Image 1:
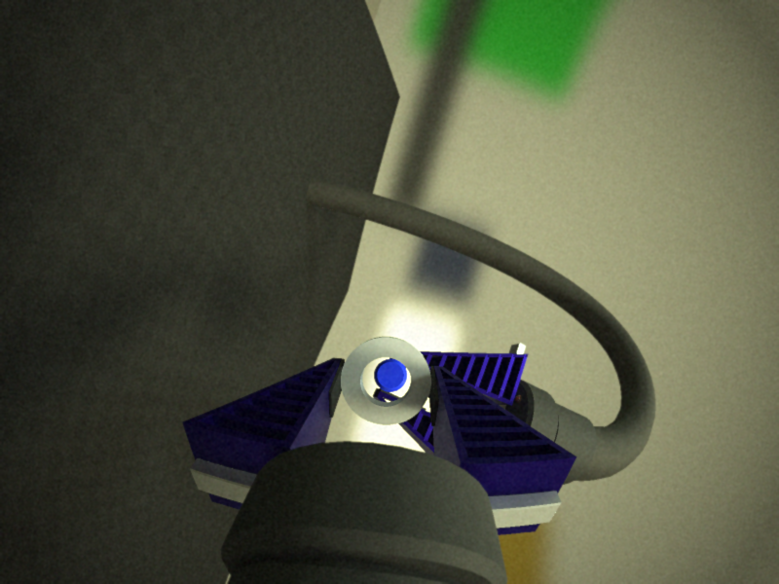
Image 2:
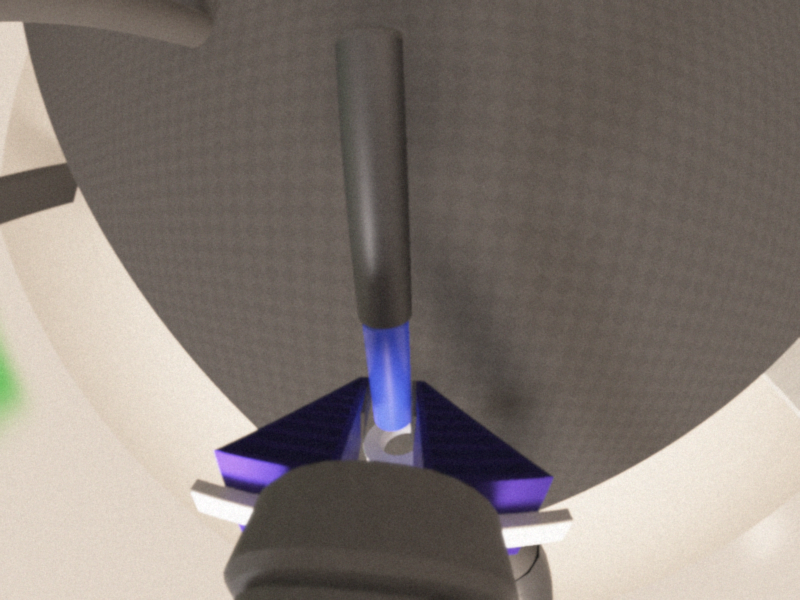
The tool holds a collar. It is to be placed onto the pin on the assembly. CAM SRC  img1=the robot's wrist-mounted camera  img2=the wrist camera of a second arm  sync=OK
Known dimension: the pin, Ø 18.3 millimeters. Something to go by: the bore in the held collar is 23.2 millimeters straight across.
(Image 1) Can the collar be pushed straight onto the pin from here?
Not yet. Swing the collar's rear end 12 deg toward the top of the picture, pivoting on its leading end. Shift the collar 1.8 mm right and 2.4 mm toward the top of the picture. Then slide it straight on.
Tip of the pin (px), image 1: (390, 375)
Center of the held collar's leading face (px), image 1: (386, 379)
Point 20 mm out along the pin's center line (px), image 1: (390, 373)
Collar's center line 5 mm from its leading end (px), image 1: (386, 380)
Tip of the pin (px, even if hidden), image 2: (393, 419)
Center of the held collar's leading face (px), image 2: (400, 438)
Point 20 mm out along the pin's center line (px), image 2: (395, 443)
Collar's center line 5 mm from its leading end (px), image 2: (402, 444)
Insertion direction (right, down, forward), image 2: [-0.04, -0.87, -0.49]
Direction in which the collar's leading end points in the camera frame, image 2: [-0.24, -0.88, -0.41]
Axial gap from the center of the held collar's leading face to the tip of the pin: 17.0 mm
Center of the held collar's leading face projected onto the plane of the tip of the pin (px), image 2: (399, 418)
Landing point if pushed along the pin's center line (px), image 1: (387, 379)
